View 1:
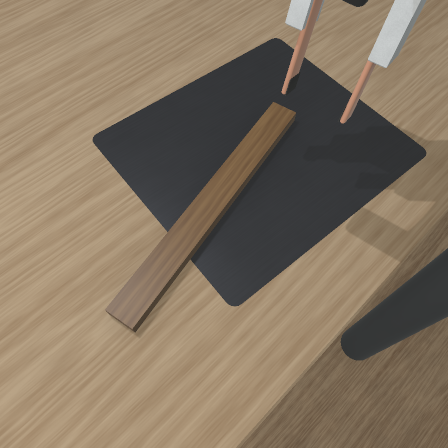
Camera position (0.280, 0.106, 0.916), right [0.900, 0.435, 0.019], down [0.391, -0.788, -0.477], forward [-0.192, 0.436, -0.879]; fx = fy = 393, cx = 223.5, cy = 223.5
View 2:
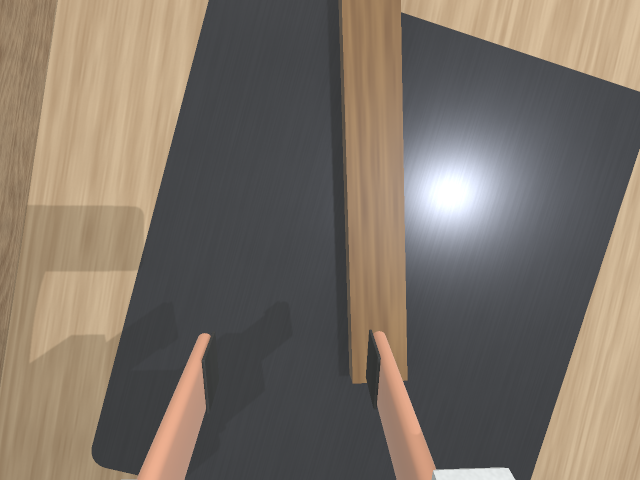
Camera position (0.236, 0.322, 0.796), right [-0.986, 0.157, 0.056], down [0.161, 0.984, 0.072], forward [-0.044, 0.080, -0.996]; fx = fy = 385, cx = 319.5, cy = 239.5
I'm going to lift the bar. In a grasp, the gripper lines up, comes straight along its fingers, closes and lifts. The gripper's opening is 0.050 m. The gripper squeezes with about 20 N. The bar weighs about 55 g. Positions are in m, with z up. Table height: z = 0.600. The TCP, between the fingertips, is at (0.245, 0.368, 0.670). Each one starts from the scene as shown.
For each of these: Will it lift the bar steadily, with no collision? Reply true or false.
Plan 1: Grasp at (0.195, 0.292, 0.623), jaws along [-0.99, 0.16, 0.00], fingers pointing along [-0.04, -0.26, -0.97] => false
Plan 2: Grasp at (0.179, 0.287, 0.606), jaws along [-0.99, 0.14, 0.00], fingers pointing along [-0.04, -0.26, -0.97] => false
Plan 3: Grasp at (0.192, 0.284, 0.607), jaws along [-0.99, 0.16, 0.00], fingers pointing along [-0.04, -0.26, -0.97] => true
